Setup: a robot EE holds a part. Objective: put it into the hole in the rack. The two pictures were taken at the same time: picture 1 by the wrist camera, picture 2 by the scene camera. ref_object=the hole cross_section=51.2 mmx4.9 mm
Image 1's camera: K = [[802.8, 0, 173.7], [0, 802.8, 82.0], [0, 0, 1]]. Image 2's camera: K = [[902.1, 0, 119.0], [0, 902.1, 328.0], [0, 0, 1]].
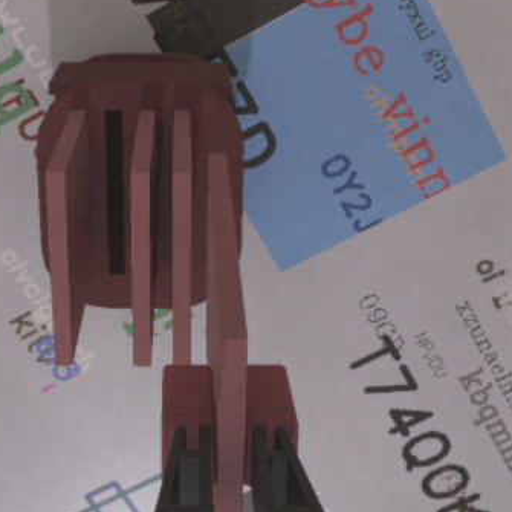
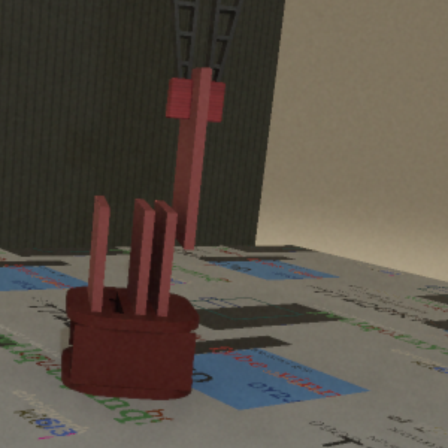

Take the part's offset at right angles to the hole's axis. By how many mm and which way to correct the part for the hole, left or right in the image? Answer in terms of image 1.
27.6 mm left

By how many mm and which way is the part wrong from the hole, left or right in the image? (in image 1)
27.6 mm right

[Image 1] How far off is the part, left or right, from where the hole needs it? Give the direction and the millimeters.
27.6 mm right
